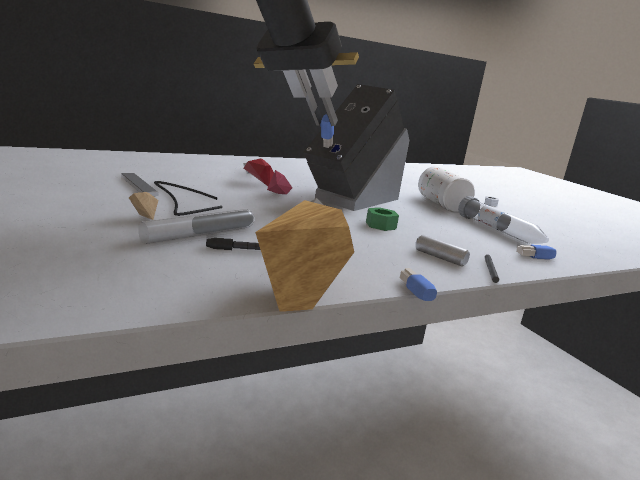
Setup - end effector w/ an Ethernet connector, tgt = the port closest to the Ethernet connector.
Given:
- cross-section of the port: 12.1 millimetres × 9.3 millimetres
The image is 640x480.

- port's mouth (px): (335, 148)
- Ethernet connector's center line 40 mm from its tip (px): (327, 118)
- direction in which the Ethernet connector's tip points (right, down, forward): [0.03, 0.56, 0.83]
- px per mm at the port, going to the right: 0.9
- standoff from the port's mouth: 4 mm
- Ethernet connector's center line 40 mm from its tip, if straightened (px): (317, 118)
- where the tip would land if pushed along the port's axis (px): (328, 146)

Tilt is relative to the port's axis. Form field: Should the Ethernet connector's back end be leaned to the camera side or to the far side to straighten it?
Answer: The back end should be leaned 7.1° to the far side.

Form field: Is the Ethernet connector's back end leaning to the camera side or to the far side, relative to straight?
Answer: The back end leans 7.1° to the camera side.

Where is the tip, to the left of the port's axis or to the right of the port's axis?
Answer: left

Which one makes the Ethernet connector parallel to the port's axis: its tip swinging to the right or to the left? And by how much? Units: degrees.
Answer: right, 13.9 degrees

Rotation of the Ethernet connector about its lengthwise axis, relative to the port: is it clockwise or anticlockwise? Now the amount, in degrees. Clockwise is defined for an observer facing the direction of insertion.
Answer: Can't tell exactly from this view: somewhere between 17.0 degrees clockwise and 20.0 degrees anticlockwise. I'd look again from closer, or from another side.

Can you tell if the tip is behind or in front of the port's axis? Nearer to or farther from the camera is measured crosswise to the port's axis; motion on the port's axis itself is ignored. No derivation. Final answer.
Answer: behind

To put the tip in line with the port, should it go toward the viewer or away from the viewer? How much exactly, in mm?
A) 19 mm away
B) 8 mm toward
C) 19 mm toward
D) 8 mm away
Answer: B
